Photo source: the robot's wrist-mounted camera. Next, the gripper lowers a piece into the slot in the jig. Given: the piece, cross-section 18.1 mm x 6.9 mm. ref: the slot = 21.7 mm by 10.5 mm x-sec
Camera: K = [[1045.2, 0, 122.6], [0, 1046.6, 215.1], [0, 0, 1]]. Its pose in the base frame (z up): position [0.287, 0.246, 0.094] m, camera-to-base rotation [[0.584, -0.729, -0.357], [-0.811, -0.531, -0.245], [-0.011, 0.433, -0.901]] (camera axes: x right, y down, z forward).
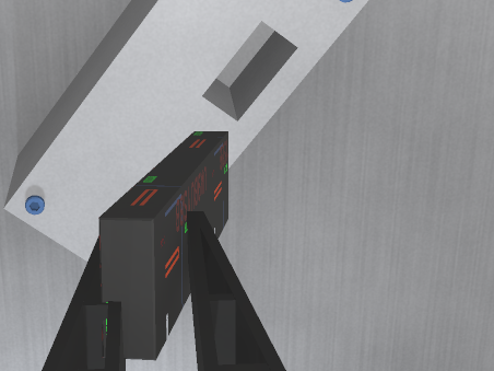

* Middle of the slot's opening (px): (249, 72)
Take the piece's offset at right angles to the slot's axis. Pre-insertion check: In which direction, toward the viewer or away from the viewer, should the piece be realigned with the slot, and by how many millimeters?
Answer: Toward the viewer, 9.0 mm
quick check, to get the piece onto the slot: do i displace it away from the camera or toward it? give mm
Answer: toward the camera, 9.0 mm
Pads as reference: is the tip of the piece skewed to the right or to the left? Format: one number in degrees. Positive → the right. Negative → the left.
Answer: 10
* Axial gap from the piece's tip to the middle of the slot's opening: 31.1 mm
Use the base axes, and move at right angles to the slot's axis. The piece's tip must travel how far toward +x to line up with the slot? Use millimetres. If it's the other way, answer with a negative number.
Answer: 15.6
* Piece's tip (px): (211, 175)
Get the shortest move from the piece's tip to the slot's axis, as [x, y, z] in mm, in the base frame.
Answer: [15.6, -1.3, 0.0]
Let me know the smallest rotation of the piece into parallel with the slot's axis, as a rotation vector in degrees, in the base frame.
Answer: [17, -5, 0]
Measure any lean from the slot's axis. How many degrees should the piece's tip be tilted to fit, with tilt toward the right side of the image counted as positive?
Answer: -7°
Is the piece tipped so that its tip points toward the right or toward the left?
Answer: Its tip points toward the right.
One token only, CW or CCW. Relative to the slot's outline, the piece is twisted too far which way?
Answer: CCW
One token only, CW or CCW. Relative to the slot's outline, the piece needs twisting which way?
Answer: CW
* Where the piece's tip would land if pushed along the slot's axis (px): (202, 121)
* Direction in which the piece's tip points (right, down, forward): [0.20, -0.20, 0.96]
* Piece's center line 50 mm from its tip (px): (174, 226)
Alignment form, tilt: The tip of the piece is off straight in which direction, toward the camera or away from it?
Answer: The tip is off straight by 16° away from the camera.
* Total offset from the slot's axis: 15.7 mm
